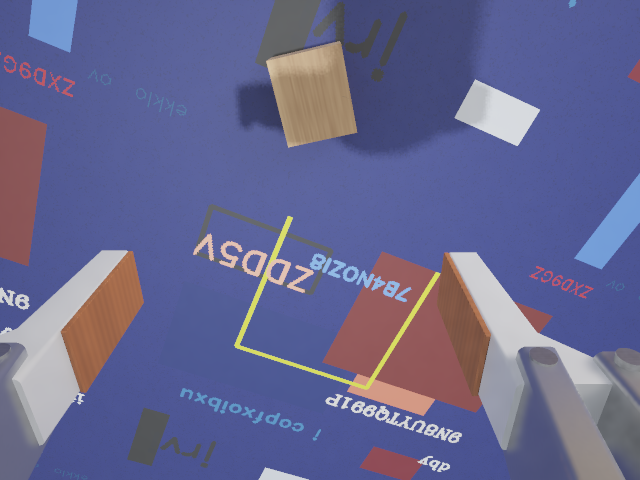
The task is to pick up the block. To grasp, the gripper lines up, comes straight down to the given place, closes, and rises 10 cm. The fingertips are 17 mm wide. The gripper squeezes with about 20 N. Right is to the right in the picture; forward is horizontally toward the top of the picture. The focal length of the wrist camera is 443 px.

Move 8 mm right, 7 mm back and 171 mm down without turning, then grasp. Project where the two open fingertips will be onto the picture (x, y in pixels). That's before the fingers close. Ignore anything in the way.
(256, 144) and (388, 145)

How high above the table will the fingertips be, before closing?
11 mm

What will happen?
A finger catches its edge, and pushes it aside.

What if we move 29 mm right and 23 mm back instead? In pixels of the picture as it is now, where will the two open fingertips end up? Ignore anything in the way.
(250, 342) and (529, 344)

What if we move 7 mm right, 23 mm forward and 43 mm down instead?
(194, 153) and (438, 153)

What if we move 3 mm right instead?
(149, 277) and (450, 279)

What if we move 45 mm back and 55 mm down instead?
(205, 300) and (398, 301)

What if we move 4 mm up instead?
(133, 284) and (443, 286)

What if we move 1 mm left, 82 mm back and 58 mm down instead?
(213, 362) and (388, 363)

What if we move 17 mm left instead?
(76, 276) and (376, 278)

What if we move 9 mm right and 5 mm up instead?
(165, 288) and (479, 290)
